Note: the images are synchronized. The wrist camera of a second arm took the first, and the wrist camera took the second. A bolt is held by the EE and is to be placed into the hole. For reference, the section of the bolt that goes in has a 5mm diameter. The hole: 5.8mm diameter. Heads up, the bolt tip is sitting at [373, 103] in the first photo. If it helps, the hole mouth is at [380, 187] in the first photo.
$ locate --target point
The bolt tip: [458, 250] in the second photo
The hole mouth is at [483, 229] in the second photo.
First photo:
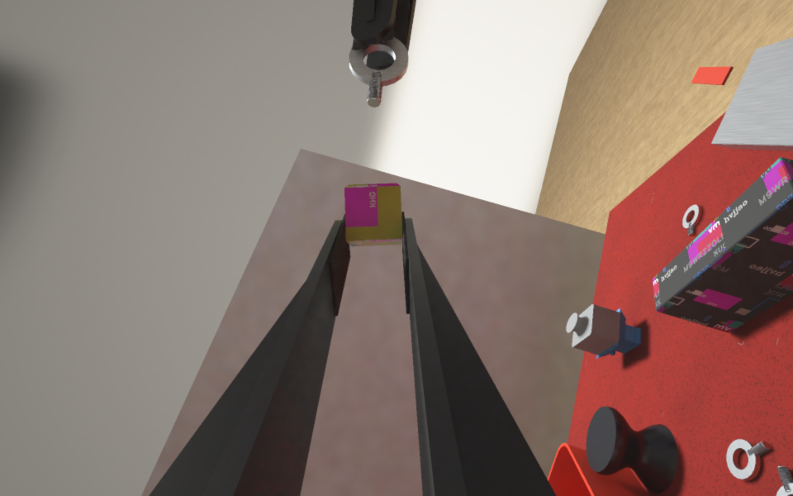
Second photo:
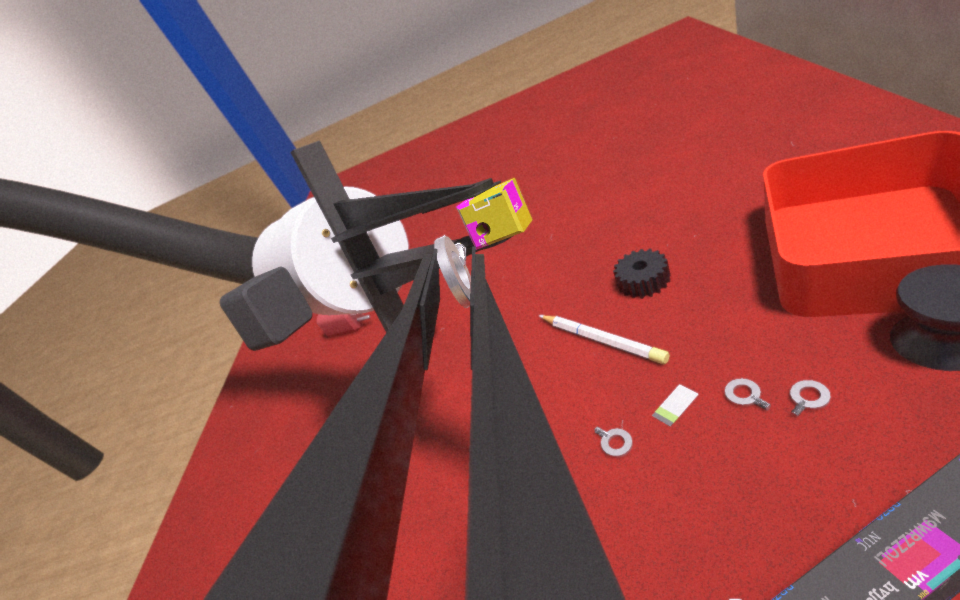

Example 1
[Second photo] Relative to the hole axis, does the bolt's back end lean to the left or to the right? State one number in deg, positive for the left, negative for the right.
-16

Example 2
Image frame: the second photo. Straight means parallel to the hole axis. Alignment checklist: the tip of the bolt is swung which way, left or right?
left

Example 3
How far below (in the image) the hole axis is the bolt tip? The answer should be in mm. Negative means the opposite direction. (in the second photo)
-1.6

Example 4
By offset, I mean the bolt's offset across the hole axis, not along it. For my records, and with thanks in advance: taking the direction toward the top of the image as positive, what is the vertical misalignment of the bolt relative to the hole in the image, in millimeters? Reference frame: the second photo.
+1.6 mm
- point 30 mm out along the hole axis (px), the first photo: [377, 103]
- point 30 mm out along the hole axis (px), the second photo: [458, 254]
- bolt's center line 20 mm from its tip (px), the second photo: [456, 272]
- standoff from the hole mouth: 30.5 mm
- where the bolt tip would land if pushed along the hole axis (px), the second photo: [484, 225]
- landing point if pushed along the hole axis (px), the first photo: [376, 188]
